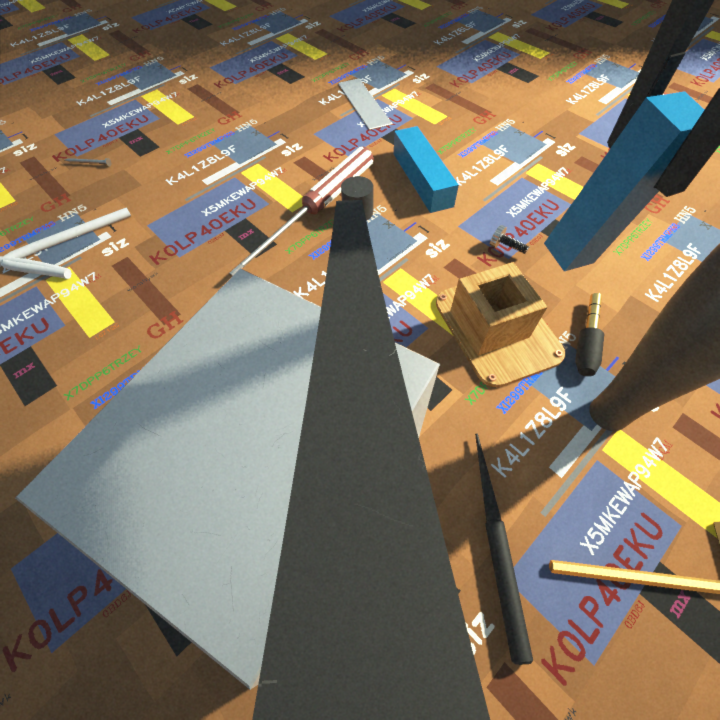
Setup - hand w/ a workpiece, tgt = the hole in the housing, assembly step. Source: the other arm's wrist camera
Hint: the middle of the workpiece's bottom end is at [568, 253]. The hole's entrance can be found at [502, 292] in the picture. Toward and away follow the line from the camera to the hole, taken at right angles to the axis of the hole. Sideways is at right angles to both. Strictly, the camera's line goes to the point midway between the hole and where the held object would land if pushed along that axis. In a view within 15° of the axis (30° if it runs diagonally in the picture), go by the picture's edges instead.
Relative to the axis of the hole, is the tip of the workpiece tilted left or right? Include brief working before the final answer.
Tip at [568, 253]
50 mm back along its center line: [637, 167]
If it were straight, that would be at [619, 162]
The difference has a component of 18.9 px right
At about 2.7 px/mm, that's 18.9 / 2.7 = 7.0 mm
Its upper end leans asin(7.0 / 50) = 8° that way, so its tip points left
Final answer: Left

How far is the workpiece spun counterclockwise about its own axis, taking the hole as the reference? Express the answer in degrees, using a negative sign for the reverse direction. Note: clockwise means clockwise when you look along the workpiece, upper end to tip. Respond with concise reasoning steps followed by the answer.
Across its tip, its midline runs from [558, 239] to [579, 267]
Matched to the hole, that would run from [558, 239] to [578, 267]
So it's rolled about 1° counterclockwise
Final answer: 1

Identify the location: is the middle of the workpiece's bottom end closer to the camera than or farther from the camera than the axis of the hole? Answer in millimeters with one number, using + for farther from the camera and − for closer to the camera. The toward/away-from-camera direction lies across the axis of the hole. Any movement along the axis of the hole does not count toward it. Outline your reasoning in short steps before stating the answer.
Tip at [568, 253], hole at [502, 292]
Gap along the axis ≈ 18.3 mm
Pushed straight in, it lands at [554, 278]
Its miss has a component of 32.4 px farther from the camera
Scale that way ≈ 1.4 px/mm
Offset = 32.4 / 1.4 = 23.1 mm
Final answer: 23.1

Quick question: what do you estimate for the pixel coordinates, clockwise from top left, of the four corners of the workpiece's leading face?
[543, 243], [573, 235], [593, 263], [563, 271]

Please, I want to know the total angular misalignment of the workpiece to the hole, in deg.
8°
